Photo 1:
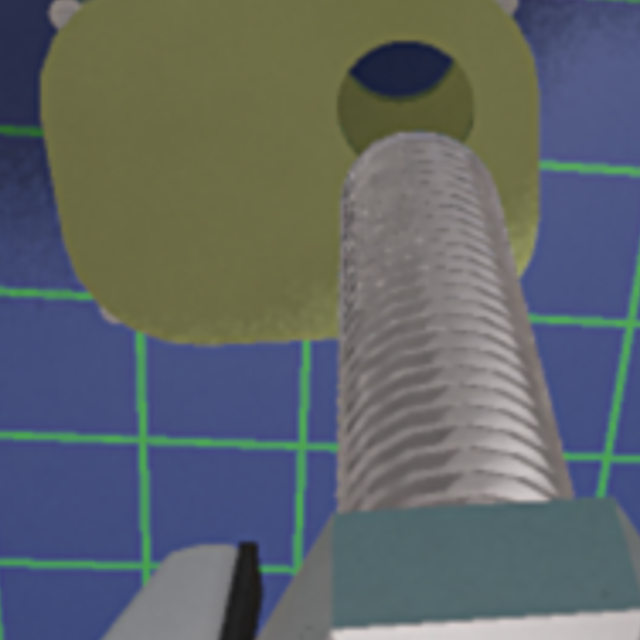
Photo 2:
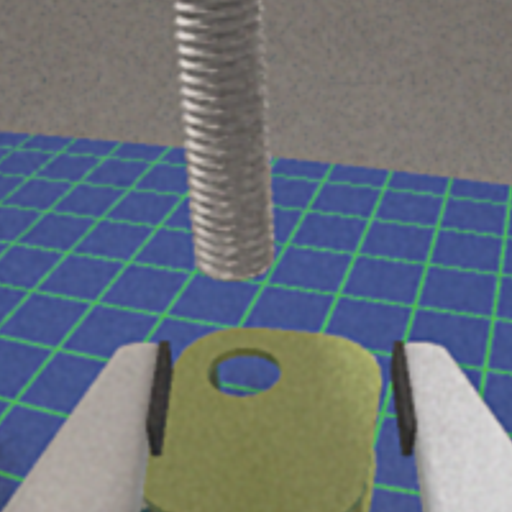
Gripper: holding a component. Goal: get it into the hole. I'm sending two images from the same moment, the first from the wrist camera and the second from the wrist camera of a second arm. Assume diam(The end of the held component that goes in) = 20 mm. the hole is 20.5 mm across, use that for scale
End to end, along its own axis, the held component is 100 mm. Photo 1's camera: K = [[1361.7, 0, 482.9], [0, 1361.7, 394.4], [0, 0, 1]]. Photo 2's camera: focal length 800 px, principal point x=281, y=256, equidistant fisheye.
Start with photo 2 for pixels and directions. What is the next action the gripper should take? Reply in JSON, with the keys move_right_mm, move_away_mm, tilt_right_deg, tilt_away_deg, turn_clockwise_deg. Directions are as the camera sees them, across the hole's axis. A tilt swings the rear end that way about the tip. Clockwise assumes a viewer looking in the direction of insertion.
{"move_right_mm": 0.0, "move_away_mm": -0.1, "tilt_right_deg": 0, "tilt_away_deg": 0, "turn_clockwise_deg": 0}
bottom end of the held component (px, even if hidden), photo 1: x=418, y=203
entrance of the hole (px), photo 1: x=406, y=109
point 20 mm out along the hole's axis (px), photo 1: x=412, y=157
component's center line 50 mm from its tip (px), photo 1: x=443, y=412
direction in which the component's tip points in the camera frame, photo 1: [-0.09, -0.51, 0.86]
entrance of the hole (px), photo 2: x=244, y=371
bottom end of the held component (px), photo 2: x=235, y=260
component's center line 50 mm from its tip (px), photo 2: x=222, y=69
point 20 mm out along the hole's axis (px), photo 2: x=239, y=313
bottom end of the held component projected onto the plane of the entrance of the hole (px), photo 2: x=244, y=370
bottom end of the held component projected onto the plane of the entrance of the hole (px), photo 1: x=406, y=109
